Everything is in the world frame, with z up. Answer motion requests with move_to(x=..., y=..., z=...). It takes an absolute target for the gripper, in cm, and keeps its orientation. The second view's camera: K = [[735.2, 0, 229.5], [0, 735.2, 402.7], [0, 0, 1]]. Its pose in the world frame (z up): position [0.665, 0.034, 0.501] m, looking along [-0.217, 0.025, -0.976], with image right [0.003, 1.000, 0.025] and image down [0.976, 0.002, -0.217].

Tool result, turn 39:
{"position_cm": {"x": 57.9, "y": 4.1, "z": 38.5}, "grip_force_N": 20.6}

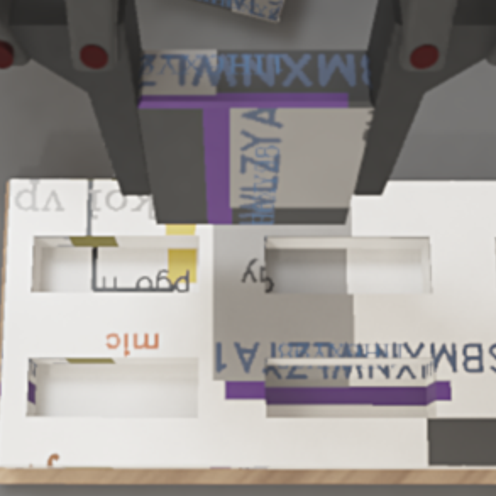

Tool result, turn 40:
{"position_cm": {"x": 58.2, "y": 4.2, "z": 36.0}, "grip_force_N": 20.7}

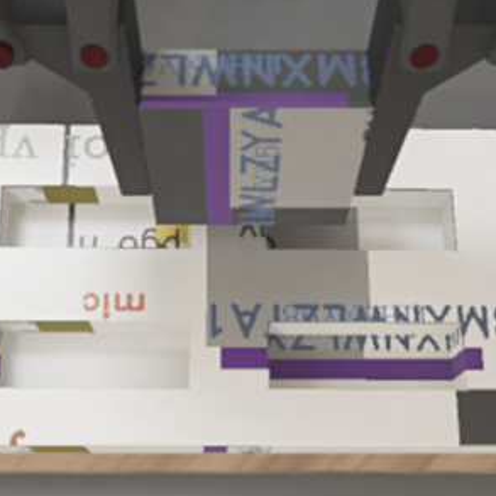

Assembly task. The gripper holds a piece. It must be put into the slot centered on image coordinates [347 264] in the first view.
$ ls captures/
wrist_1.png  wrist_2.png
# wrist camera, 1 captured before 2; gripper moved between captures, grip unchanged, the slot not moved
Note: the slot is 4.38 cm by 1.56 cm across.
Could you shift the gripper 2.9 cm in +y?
move_to(x=58.2, y=7.1, z=36.0)
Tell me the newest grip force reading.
20.7 N
